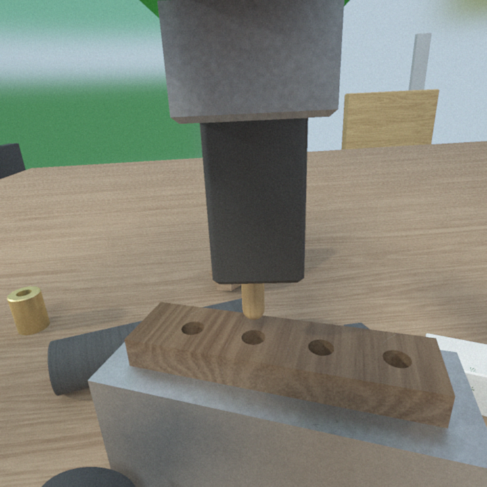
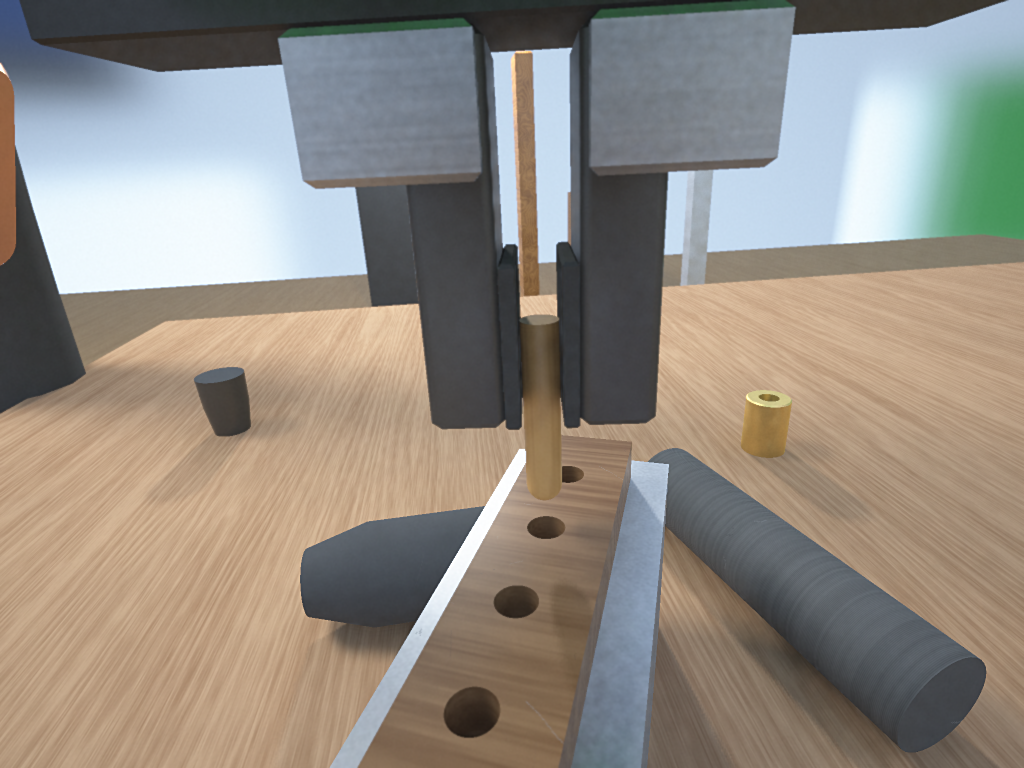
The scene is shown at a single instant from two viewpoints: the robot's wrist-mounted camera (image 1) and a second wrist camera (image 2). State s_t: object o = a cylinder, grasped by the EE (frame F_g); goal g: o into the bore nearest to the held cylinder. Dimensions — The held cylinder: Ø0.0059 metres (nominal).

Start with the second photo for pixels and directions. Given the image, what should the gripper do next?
It's lined up and straight, so push it straight in.
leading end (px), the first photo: (253, 317)
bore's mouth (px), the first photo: (253, 337)
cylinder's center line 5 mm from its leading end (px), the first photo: (253, 301)
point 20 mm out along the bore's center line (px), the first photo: (250, 271)
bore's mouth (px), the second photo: (546, 527)
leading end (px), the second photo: (544, 497)
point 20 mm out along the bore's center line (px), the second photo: (543, 422)
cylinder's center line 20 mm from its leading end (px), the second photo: (541, 386)
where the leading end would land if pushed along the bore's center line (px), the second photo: (545, 528)
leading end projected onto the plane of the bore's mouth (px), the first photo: (254, 337)
